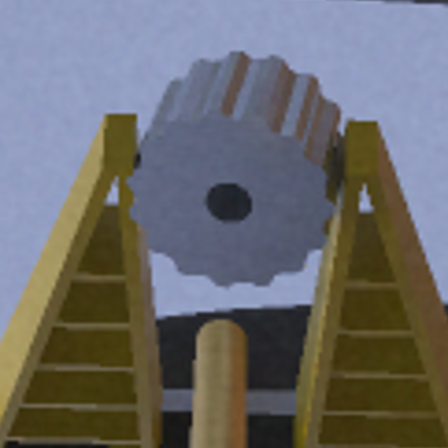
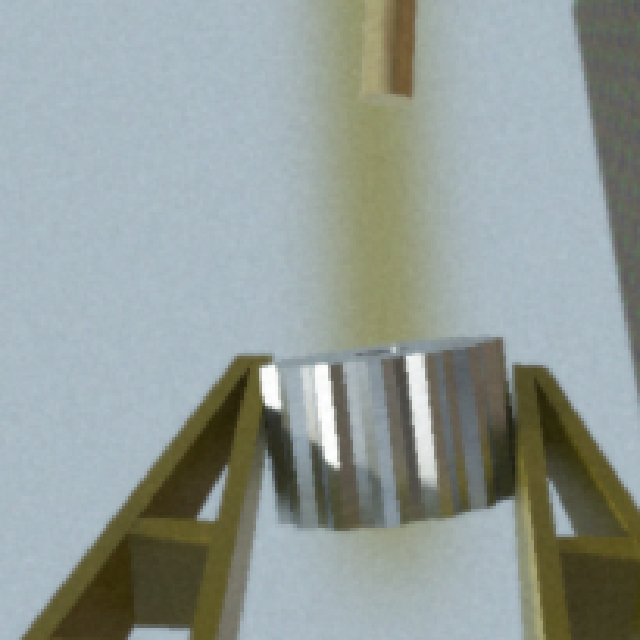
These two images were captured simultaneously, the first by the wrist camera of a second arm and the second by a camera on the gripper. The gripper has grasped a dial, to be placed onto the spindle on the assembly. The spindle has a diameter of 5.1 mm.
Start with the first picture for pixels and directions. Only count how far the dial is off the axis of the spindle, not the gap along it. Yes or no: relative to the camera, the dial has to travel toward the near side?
No

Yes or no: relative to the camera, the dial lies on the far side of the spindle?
No

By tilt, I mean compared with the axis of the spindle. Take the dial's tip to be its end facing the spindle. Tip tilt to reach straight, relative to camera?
8° toward the camera.

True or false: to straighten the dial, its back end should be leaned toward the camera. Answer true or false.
false

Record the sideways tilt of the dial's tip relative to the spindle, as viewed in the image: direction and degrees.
Left, 9°

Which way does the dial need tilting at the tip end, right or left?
Right

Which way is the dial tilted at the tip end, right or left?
Left
